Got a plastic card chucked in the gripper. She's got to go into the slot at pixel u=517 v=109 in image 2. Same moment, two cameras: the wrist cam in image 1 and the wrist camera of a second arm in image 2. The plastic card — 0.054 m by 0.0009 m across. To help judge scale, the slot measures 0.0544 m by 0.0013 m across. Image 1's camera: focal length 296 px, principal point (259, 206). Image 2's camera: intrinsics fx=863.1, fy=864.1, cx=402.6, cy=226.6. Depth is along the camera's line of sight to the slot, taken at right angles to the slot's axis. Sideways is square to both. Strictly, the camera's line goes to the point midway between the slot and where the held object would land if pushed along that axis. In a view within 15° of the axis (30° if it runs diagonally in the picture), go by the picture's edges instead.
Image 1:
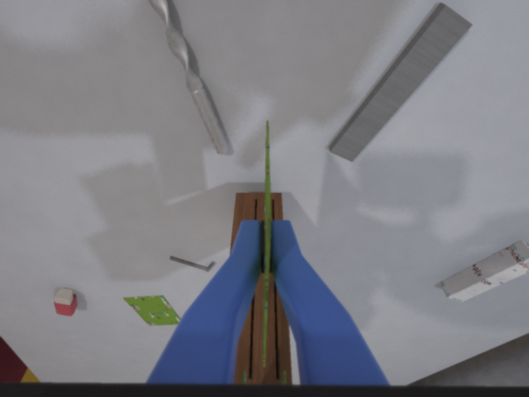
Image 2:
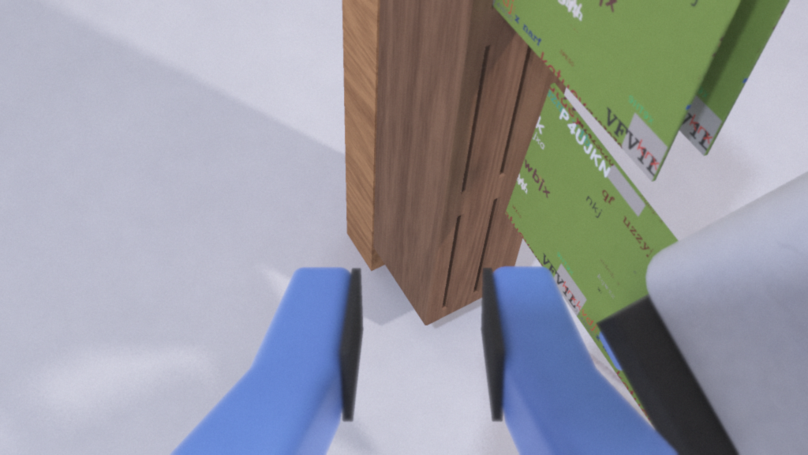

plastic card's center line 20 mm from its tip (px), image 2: (573, 218)
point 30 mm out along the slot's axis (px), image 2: (589, 195)
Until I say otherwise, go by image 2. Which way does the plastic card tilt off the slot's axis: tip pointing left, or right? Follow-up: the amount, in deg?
3° right
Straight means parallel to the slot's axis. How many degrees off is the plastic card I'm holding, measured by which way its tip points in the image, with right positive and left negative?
3°
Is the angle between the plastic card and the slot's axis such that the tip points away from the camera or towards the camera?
towards
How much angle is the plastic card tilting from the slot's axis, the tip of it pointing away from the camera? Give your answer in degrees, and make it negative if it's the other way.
-3
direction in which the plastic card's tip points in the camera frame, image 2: [-0.49, -0.78, 0.40]
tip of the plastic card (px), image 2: (526, 154)
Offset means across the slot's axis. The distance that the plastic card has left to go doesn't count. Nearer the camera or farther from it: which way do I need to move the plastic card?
Farther from it.
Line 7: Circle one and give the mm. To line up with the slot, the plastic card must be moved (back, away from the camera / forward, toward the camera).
Back, away from the camera, 3.4 mm
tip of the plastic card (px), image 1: (264, 309)
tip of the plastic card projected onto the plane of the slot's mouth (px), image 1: (264, 320)
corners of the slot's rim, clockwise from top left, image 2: (532, 32), (537, 30), (504, 172), (501, 174)
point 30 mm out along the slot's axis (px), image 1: (250, 291)
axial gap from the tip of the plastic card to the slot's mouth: 13.0 mm
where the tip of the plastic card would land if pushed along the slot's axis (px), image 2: (496, 118)
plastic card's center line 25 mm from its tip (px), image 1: (264, 278)
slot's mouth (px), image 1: (252, 320)
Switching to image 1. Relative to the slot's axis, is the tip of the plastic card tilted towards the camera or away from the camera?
towards
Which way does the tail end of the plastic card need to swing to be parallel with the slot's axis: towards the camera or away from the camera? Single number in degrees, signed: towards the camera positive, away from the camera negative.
5
